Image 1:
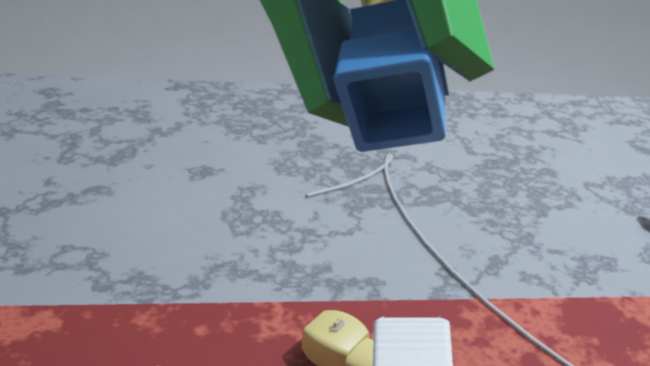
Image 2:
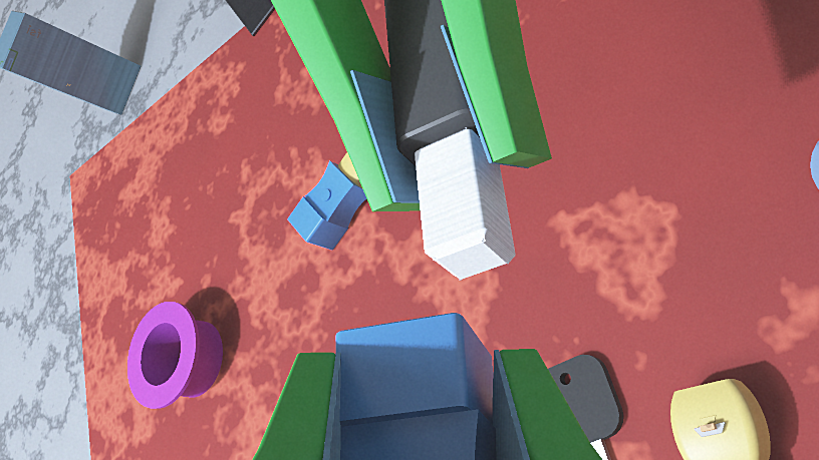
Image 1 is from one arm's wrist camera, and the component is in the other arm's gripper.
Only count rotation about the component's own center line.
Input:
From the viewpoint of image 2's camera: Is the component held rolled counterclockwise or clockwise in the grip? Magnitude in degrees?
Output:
Counterclockwise, 20°

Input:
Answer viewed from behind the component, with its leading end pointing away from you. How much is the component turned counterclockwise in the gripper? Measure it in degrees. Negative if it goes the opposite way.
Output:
+20

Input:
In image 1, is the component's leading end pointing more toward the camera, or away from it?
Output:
Toward

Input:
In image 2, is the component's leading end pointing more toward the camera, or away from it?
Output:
Away

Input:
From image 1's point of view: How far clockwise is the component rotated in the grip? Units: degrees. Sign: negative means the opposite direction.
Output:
+20

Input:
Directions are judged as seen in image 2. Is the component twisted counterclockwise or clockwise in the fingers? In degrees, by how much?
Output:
Counterclockwise, 20°
